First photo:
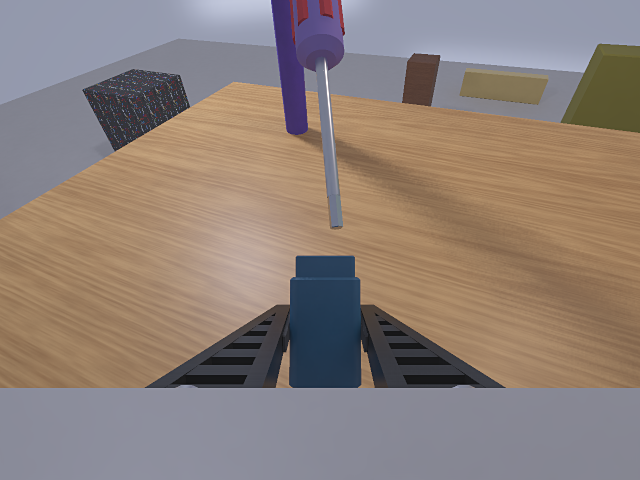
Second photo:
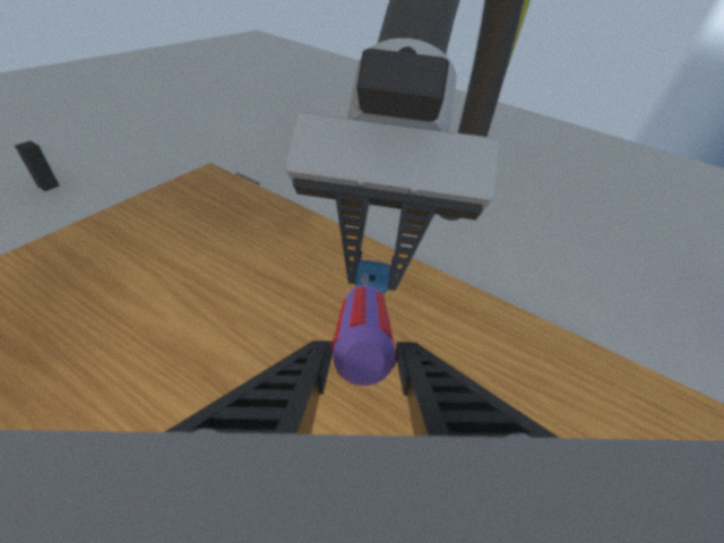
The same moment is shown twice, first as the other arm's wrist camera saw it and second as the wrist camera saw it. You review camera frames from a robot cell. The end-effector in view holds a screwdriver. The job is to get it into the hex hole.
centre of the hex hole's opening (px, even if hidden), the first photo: [325, 256]
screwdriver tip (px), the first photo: [336, 228]
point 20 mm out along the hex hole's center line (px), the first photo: [325, 191]
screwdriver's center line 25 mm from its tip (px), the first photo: [329, 152]
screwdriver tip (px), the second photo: [365, 276]
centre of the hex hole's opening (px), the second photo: [372, 277]
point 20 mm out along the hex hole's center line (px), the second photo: [370, 279]
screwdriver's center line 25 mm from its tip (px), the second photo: [365, 285]
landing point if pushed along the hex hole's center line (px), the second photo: [366, 275]
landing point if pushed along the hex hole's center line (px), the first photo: [336, 256]
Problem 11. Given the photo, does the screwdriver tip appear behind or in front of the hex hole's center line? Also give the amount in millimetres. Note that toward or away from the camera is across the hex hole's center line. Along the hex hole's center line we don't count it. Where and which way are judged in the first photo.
1 mm in front
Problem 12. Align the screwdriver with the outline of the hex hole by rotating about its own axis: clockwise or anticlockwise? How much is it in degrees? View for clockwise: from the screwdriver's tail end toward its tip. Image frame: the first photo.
Hard to tell from this view: probably between 8° anticlockwise and 42° anticlockwise. I'd look again from closer, or from another side.
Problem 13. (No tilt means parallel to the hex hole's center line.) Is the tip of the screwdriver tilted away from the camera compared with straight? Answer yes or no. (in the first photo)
no
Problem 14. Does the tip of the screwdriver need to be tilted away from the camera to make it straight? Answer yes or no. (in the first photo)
yes
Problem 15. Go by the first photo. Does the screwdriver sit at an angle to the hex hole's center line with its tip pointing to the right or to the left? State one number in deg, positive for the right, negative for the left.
5
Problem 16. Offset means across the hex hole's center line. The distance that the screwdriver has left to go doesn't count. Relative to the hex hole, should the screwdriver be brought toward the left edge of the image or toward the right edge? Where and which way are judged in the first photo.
It should be brought toward the left edge.
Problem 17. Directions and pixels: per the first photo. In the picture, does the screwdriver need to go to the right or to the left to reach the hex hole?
It needs to go to the left.
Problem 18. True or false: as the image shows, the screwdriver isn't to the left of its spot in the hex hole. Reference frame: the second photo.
False
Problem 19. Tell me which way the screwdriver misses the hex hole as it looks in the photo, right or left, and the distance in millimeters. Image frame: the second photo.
Left, 3 millimeters
